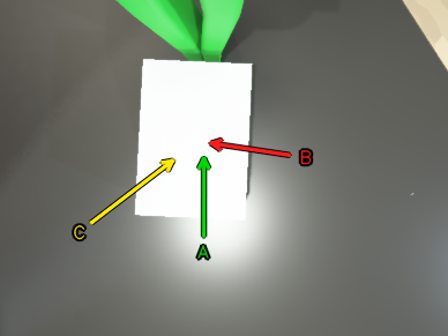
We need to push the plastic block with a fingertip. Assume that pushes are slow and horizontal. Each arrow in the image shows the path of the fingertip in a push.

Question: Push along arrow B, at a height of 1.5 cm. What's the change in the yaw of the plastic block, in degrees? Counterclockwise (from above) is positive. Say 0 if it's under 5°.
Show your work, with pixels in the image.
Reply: The push goes from [289, 154] to [211, 143].
In the image, it goes mostly left.
The center of mass is at [199, 141].
The push's line passes through the center of mass.
Pushing left, through the center of mass, slides it with almost no turn.
Answer: 0
